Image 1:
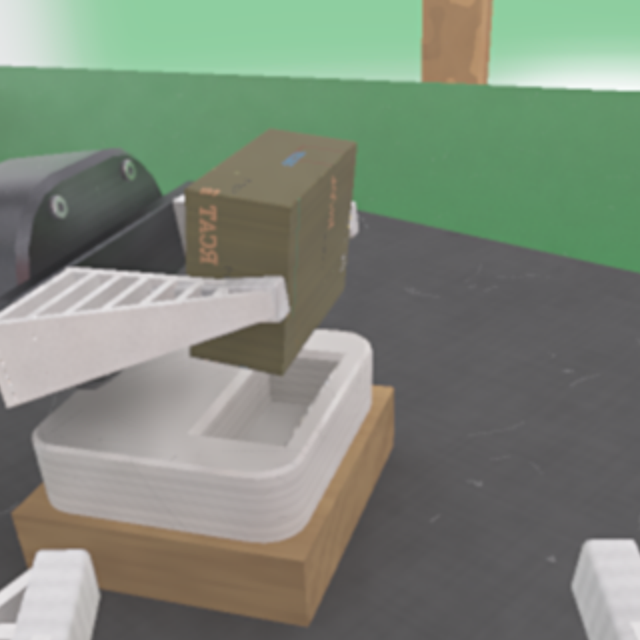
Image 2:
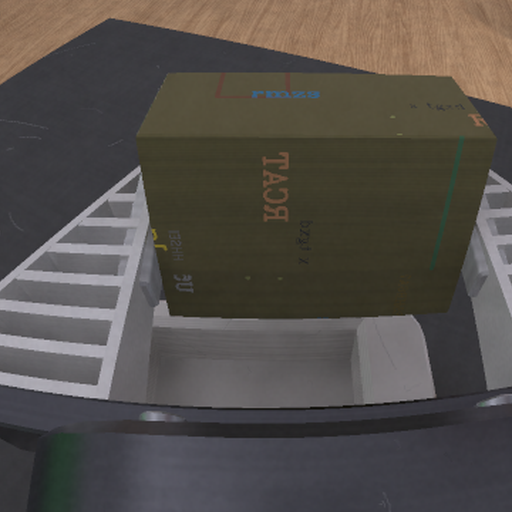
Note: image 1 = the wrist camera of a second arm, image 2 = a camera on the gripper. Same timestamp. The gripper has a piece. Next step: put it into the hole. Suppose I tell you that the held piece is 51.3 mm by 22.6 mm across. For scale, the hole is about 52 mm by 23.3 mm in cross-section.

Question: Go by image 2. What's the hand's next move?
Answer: Swing the piece's rear end 7° toward the camera, pivoting on its bottom. Move the piece 13 mm left and 6 mm toward the camera. Then slide it straight in.
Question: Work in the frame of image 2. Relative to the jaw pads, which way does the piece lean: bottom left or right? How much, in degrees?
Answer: left, 2°
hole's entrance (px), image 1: (273, 390)
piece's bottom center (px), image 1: (272, 321)
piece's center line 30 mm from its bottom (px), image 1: (277, 199)
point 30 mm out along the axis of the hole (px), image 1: (264, 287)
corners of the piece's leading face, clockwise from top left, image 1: (264, 275), (344, 290), (282, 377), (188, 357)
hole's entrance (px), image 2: (248, 367)
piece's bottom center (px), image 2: (308, 276)
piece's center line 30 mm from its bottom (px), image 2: (314, 144)
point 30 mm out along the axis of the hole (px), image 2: (237, 293)
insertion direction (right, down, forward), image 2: [-0.01, 0.81, 0.59]
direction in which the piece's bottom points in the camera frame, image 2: [-0.02, 0.87, 0.49]
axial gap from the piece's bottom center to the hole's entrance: 27 mm
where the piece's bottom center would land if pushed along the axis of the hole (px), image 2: (305, 343)
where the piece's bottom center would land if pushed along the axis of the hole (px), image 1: (280, 415)
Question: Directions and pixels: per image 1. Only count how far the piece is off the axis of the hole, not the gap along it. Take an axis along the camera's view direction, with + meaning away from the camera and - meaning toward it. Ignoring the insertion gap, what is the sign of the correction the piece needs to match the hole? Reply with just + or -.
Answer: +
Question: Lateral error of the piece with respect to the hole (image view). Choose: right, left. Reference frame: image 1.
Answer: Right
